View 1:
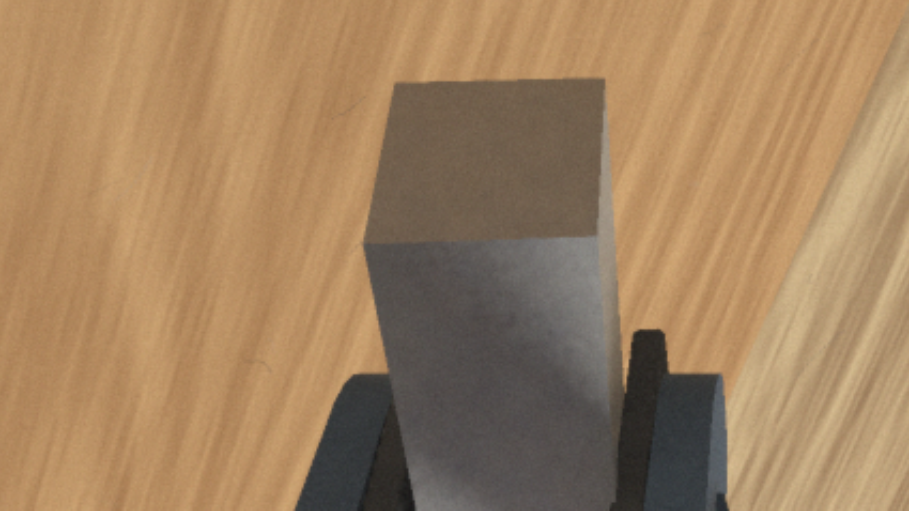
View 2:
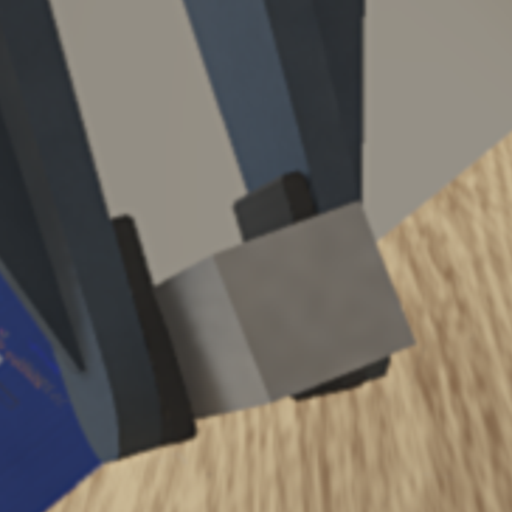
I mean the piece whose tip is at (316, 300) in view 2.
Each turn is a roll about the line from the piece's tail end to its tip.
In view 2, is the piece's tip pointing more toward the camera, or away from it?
Toward
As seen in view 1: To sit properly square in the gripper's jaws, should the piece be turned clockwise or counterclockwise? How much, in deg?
4.8° clockwise
